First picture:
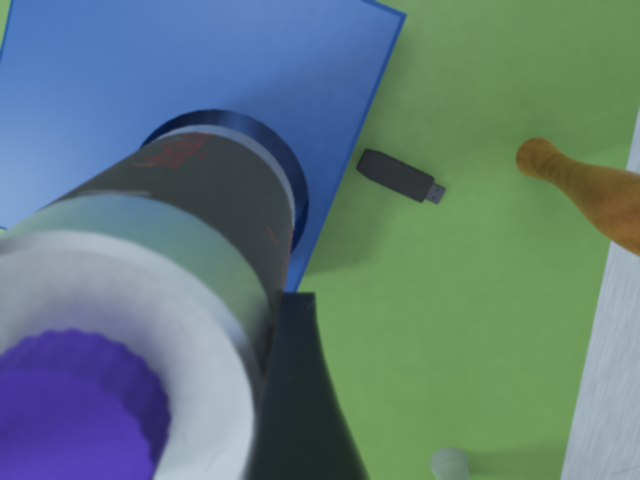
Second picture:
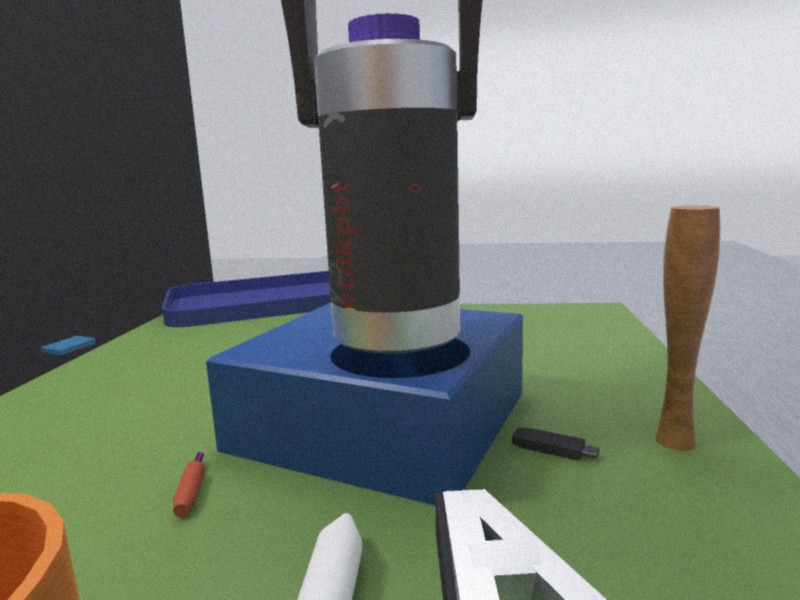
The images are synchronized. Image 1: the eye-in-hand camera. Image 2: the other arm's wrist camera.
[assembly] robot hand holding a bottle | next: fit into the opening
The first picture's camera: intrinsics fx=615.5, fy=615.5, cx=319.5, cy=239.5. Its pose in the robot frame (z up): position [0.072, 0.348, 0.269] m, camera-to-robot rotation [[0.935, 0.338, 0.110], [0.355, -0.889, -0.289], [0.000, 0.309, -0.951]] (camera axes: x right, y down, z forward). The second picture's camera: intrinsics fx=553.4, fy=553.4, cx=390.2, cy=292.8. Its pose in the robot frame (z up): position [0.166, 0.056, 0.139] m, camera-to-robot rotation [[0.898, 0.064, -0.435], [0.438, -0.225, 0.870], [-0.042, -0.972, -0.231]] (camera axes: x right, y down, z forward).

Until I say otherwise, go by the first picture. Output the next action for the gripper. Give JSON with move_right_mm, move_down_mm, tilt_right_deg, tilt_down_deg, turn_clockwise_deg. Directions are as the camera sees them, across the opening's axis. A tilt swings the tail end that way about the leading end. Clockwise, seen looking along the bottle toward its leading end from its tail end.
{"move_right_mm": 1.3, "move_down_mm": -0.5, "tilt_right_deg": 0, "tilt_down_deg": 0, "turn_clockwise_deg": 0}
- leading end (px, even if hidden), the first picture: [209, 210]
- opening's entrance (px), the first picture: [217, 202]
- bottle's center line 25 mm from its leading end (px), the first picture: [196, 230]
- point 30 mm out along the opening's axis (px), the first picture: [202, 225]
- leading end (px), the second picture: [396, 333]
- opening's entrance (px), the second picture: [400, 351]
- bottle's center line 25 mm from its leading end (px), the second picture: [394, 282]
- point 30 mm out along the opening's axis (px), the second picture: [397, 290]
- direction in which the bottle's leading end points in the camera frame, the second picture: [0.04, 0.97, 0.23]
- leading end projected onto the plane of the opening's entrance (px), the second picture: [397, 352]
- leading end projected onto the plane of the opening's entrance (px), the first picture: [214, 203]
